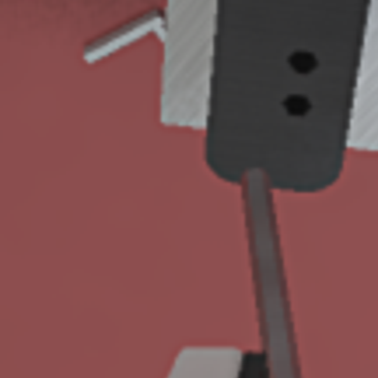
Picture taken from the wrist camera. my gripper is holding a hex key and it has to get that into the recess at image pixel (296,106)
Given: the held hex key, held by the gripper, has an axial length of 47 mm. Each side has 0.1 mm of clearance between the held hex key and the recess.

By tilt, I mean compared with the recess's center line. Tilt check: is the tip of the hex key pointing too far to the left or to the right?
left
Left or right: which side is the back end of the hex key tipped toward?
Right
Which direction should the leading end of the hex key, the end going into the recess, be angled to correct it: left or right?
right
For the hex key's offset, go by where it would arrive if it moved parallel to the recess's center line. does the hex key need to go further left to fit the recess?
no
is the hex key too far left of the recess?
yes
